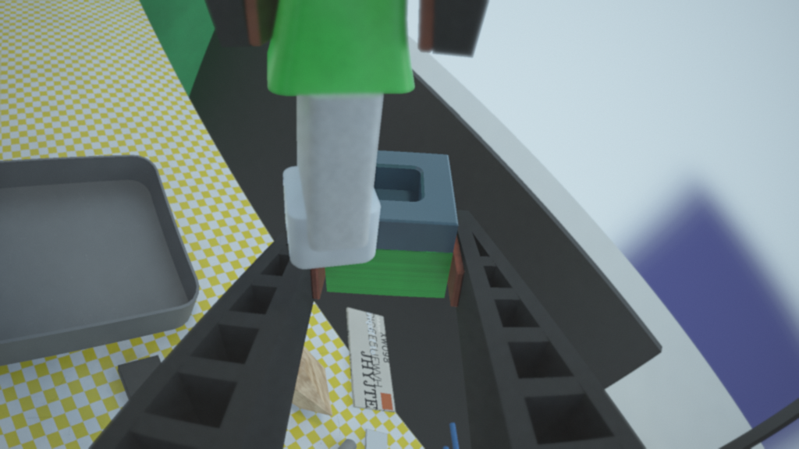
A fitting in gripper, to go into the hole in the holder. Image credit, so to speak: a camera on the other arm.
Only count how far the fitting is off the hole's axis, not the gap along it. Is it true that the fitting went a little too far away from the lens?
No
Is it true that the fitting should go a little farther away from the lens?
Yes
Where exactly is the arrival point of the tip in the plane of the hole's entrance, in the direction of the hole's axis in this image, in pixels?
(330, 272)
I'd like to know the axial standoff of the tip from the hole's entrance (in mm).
8.2 mm
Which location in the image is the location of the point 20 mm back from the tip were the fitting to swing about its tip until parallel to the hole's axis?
(322, 131)
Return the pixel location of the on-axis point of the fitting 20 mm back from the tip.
(331, 132)
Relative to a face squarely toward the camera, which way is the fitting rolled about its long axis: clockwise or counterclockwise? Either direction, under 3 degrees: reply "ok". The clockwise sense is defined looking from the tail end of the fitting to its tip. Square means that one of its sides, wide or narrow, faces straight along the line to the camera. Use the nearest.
Counterclockwise
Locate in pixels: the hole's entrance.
(391, 181)
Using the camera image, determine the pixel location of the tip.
(328, 238)
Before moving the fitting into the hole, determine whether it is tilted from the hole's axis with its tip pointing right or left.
Left
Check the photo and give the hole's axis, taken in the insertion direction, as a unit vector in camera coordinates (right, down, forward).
[-0.06, 0.78, 0.63]
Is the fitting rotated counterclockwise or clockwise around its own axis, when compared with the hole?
Counterclockwise
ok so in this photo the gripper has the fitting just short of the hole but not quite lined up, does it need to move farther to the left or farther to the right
farther to the right
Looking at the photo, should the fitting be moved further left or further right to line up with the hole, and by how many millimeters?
Further right, 12.3 mm
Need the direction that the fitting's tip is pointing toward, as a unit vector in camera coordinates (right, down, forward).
[-0.12, 0.77, 0.62]
